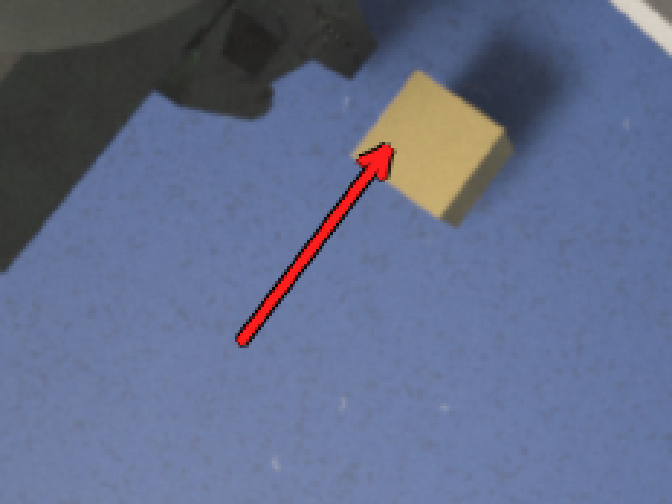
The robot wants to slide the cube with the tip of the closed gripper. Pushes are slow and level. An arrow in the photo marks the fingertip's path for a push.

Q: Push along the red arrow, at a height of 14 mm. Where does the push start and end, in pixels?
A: From [241, 340] to [386, 150]

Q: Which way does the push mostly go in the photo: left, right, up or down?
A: up

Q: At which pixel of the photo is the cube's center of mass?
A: [437, 153]

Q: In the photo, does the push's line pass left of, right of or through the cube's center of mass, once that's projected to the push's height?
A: Left of it

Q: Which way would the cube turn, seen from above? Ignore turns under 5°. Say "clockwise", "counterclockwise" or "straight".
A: clockwise
